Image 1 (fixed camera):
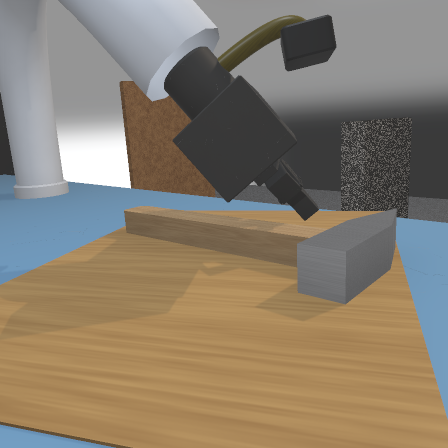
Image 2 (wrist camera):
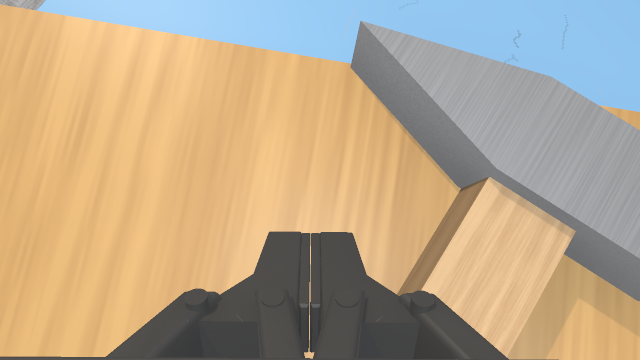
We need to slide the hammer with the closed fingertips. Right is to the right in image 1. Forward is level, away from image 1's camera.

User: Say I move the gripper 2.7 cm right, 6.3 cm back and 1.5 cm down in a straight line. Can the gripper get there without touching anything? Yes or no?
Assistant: No
